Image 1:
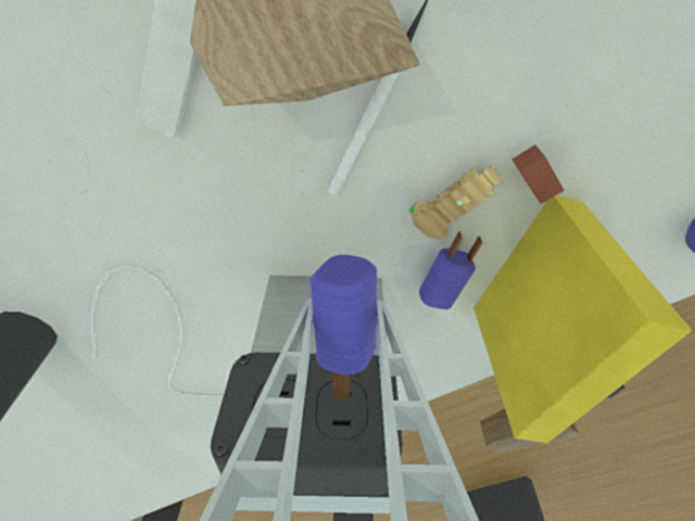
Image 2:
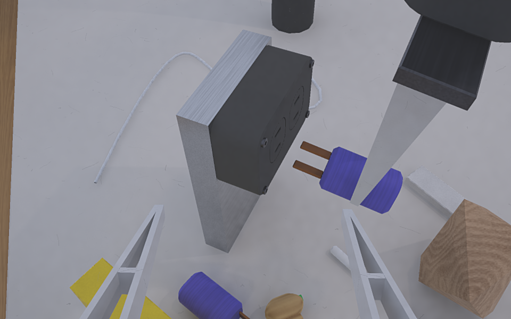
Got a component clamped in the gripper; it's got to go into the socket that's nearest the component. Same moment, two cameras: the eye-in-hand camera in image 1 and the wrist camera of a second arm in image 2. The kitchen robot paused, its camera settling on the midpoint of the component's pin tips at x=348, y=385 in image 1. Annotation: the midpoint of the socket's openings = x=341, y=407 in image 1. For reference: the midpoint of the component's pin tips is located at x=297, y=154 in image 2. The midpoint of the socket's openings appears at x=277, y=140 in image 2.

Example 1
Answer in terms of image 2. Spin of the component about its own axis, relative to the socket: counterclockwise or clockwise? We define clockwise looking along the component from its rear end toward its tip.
clockwise

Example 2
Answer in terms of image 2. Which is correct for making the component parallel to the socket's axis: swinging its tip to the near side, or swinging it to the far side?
far side

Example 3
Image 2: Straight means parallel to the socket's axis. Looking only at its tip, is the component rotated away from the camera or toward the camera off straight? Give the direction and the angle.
Toward the camera, 10°

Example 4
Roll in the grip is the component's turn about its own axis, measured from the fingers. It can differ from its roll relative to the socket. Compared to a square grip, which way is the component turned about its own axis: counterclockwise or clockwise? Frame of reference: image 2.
clockwise

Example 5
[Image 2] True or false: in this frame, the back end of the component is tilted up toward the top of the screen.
False

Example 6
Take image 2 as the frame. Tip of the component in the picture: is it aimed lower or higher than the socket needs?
higher

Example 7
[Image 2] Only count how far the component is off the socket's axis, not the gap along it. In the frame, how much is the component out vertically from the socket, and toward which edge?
3.4 mm, toward the bottom edge

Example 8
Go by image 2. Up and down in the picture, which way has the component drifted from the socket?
Down

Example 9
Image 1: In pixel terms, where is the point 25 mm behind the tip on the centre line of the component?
x=346, y=337

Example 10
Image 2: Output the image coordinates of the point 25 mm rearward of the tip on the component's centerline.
x=341, y=172

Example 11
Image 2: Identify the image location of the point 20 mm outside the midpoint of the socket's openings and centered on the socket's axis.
x=312, y=152

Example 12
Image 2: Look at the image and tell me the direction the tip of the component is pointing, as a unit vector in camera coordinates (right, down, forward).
[-0.91, -0.39, 0.12]

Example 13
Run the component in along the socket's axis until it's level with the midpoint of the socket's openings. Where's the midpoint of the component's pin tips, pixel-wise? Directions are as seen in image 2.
x=276, y=146

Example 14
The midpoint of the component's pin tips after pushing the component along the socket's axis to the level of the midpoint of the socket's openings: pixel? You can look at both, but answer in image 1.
x=347, y=402

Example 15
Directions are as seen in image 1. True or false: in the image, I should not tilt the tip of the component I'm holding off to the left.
False
